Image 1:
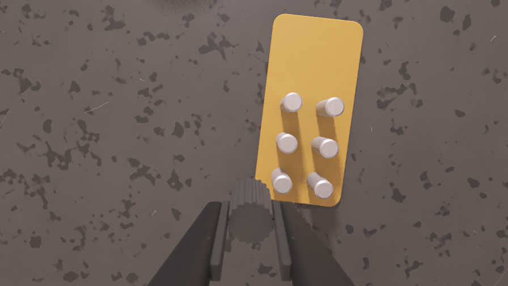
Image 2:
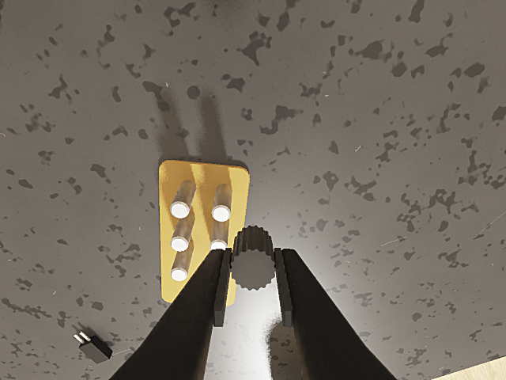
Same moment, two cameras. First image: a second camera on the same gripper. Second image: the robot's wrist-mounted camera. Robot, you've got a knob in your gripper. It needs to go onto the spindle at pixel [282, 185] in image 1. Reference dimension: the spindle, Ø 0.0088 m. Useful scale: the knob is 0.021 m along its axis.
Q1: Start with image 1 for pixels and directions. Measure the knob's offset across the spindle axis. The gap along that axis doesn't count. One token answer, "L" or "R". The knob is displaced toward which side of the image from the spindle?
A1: L
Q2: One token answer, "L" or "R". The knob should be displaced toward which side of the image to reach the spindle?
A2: R
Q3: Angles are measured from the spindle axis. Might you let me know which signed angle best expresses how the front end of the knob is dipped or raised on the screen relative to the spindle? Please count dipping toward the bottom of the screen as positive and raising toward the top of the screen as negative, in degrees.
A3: -11.1°
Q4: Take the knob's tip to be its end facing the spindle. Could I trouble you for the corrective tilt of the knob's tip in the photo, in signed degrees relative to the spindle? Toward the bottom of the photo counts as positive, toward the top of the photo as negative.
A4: +11.1°
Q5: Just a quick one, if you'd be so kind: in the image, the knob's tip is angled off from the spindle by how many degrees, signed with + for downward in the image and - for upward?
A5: -11.1°
